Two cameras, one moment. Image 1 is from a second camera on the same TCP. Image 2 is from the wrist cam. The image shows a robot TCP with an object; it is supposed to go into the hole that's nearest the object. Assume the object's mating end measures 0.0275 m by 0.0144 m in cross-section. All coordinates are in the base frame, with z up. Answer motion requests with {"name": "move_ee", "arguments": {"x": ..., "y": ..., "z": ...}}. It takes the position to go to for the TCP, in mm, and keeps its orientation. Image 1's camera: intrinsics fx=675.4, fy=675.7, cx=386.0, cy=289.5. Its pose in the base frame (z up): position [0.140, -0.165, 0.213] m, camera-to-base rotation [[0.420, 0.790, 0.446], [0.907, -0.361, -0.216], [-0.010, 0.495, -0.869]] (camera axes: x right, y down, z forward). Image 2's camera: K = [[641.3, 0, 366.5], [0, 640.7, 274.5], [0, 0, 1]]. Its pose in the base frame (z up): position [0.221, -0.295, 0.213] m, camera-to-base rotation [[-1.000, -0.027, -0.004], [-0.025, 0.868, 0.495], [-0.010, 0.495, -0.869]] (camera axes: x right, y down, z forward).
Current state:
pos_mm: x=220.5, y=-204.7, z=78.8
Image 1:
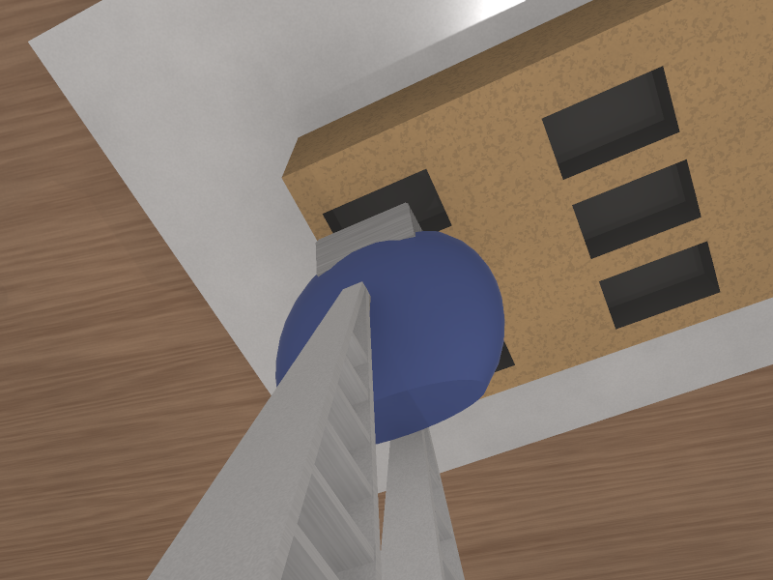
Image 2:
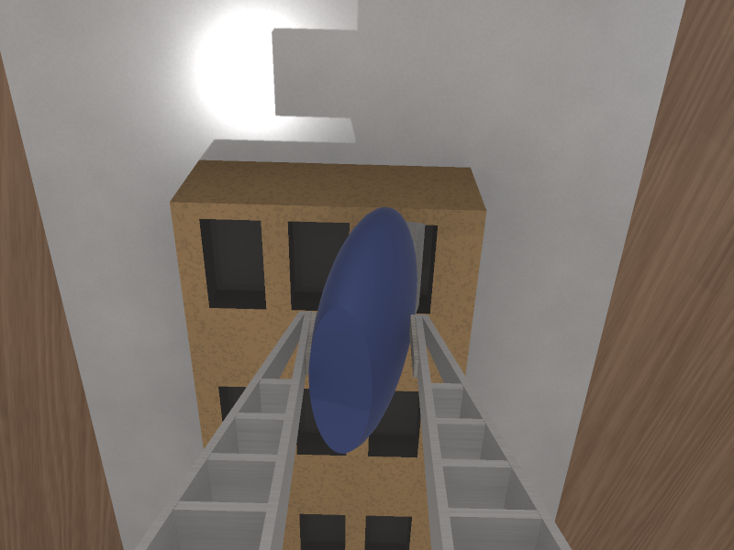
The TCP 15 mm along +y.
{"name": "move_ee", "arguments": {"x": 220.5, "y": -189.7, "z": 78.8}}
